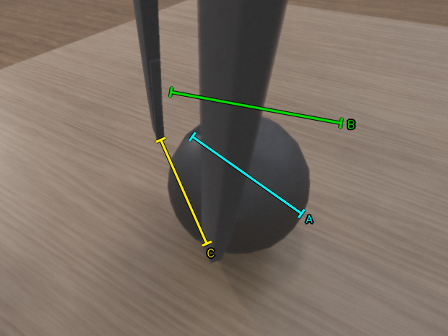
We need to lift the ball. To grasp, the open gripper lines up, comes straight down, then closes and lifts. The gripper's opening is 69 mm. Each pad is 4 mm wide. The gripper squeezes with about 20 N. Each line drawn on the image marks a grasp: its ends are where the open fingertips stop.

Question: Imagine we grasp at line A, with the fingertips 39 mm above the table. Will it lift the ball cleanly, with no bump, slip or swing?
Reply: Yes
